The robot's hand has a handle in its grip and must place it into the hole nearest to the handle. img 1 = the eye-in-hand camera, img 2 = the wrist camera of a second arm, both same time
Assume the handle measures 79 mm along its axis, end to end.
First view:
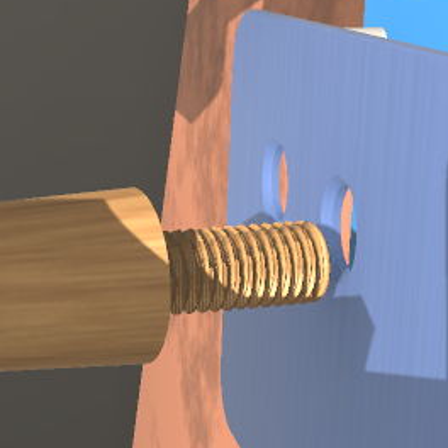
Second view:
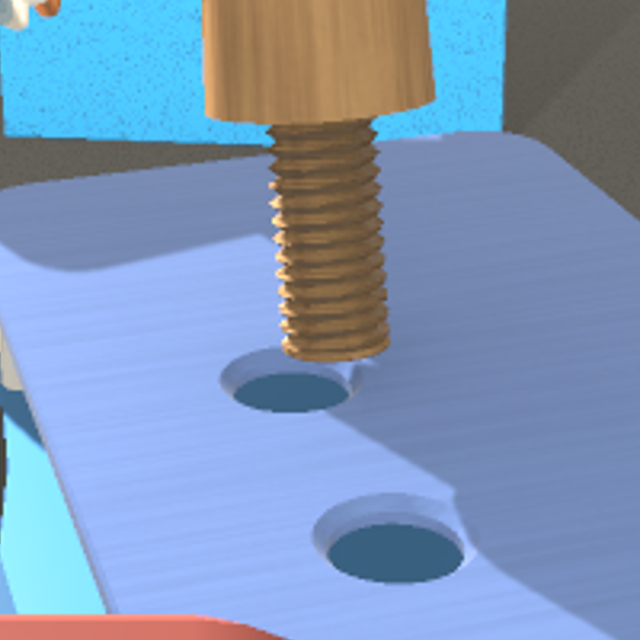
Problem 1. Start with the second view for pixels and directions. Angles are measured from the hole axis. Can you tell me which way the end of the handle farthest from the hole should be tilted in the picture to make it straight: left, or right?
Right
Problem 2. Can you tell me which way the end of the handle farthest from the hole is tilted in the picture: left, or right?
Left
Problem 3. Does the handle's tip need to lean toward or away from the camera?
It needs to lean away from the camera.
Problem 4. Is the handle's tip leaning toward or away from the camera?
It's leaning toward the camera.
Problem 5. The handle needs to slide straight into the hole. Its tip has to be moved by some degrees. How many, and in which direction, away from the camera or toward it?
11 degrees, away from the camera.
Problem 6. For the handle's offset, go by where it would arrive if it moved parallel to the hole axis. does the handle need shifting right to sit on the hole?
no
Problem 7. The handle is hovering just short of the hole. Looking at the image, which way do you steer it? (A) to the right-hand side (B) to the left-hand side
B
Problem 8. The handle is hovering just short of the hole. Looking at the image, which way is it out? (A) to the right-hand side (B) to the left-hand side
A
